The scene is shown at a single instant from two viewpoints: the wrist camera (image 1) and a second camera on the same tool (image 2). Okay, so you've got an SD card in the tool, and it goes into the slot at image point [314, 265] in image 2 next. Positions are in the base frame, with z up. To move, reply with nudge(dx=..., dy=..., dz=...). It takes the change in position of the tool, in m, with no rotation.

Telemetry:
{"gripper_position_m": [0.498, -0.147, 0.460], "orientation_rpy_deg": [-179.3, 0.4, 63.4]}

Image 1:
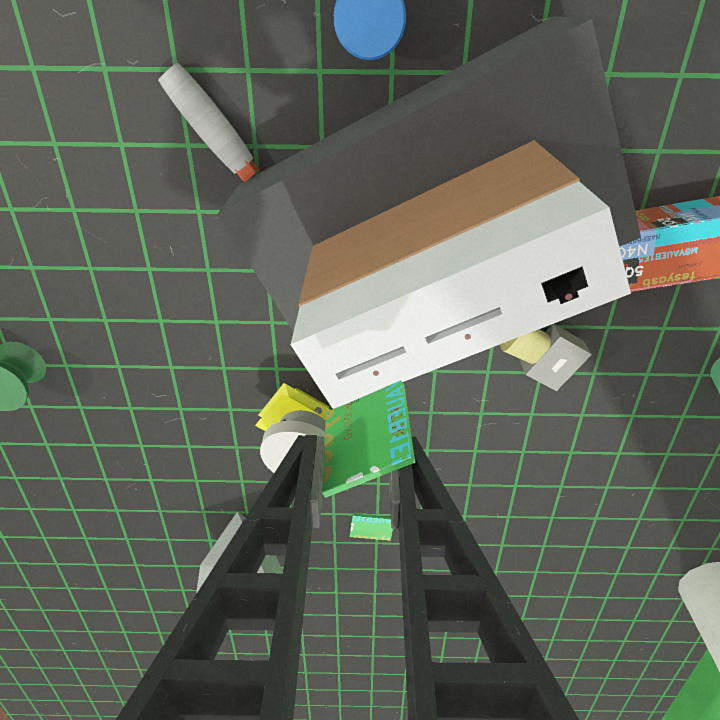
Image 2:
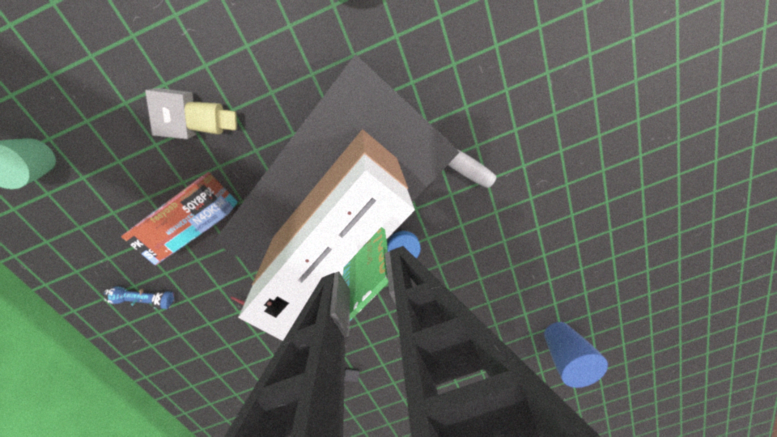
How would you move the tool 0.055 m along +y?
nudge(dx=0.000, dy=0.055, dz=0.000)
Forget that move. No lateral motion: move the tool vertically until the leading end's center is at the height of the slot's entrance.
nudge(dx=0.000, dy=0.000, dz=-0.023)
